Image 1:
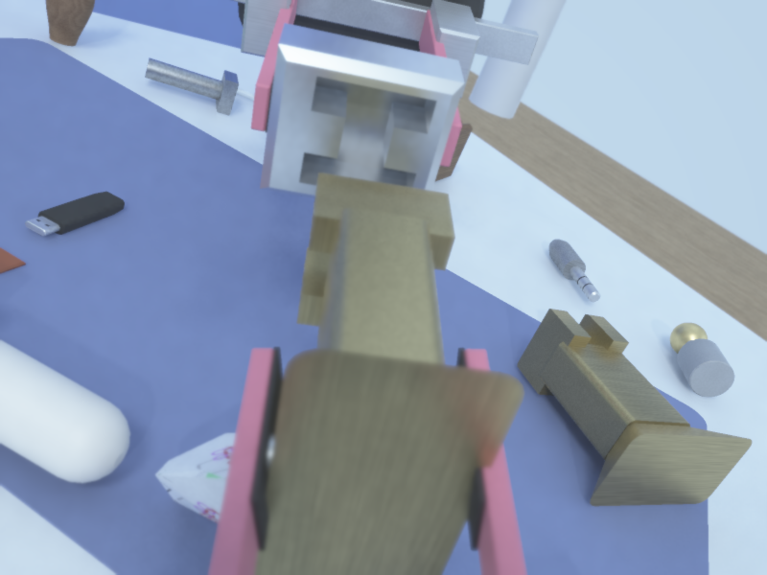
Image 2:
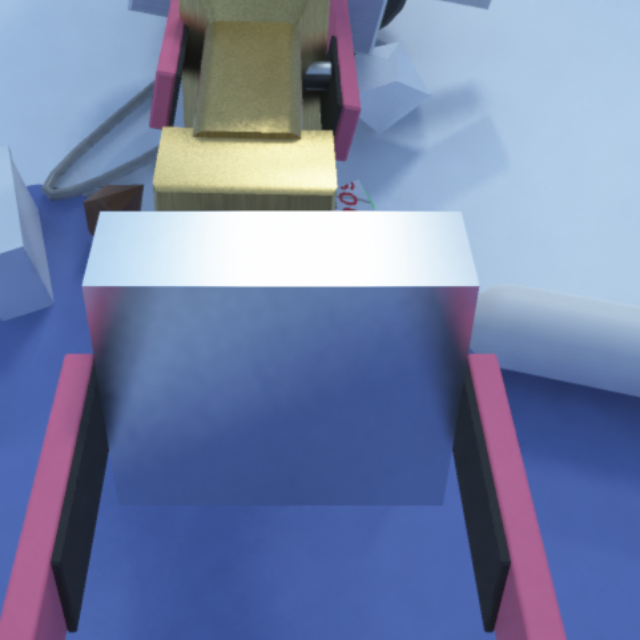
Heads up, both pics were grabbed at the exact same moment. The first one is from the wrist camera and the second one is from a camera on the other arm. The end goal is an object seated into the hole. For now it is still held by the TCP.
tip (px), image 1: x=372, y=233
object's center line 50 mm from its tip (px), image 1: x=372, y=396
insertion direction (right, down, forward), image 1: [-0.01, -0.62, 0.78]

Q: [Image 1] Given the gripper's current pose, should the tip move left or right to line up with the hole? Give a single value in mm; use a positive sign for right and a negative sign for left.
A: -1.8

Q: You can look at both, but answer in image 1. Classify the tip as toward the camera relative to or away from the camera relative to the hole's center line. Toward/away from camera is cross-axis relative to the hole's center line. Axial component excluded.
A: away

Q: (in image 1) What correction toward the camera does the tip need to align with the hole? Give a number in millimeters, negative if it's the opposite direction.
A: 10.4
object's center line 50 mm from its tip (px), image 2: x=251, y=109
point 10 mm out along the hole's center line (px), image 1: x=365, y=162
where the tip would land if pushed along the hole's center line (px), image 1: x=372, y=180

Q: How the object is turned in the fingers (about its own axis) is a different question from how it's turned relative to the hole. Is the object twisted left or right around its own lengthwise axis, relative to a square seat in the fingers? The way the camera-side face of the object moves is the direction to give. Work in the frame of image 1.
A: right
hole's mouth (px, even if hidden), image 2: x=265, y=314
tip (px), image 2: x=244, y=262
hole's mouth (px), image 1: x=365, y=143
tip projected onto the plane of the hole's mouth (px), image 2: x=239, y=366
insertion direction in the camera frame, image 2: [0.00, 0.63, -0.77]

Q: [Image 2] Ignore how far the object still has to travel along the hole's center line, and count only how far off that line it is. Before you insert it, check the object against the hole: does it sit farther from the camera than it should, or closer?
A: Farther

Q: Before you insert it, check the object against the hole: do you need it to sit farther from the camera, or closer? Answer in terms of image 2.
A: Closer
